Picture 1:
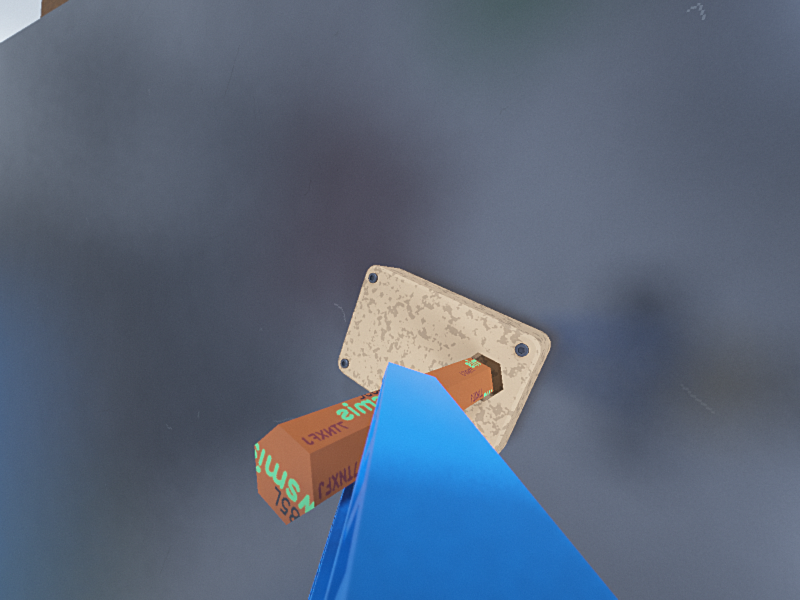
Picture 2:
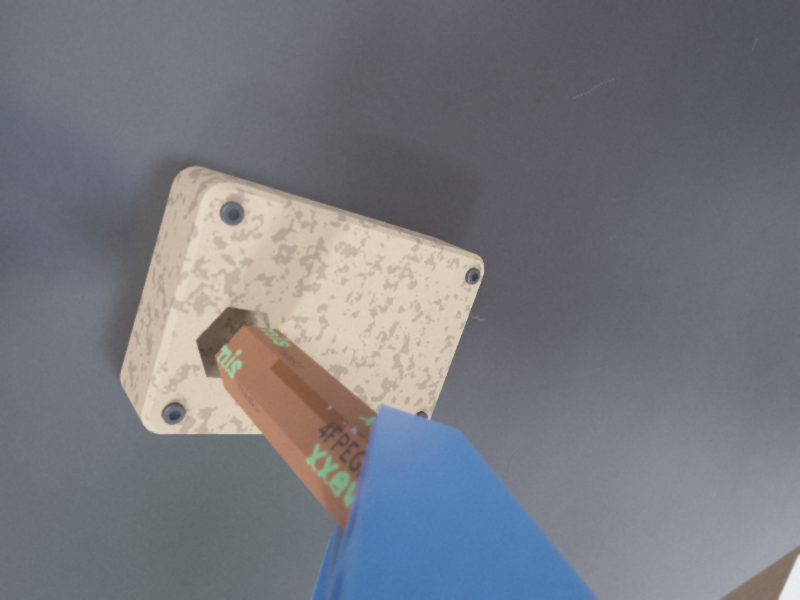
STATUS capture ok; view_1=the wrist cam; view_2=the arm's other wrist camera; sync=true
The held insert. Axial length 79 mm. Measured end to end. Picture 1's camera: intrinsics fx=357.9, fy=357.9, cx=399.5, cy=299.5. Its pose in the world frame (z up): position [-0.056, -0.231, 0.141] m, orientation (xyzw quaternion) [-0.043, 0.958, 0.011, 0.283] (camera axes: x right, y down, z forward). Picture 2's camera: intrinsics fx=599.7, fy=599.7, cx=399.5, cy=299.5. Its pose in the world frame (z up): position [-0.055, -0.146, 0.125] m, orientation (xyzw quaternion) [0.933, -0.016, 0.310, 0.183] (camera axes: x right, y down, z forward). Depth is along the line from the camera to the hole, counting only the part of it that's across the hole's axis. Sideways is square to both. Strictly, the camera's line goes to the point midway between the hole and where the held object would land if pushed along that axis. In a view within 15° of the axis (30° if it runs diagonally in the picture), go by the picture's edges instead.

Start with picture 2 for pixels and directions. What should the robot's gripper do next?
It's lined up and straight, so push it straight in.
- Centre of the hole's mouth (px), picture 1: (480, 376)
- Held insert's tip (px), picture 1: (473, 379)
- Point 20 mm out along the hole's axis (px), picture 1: (457, 388)
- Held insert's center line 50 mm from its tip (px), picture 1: (389, 421)
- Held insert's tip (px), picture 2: (251, 358)
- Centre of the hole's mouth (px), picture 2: (237, 344)
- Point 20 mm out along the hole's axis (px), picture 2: (280, 387)
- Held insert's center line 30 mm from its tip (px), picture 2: (327, 435)
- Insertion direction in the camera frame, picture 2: [-0.58, -0.33, 0.74]
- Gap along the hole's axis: 6.7 mm
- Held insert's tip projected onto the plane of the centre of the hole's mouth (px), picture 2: (238, 345)
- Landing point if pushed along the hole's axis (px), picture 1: (480, 376)
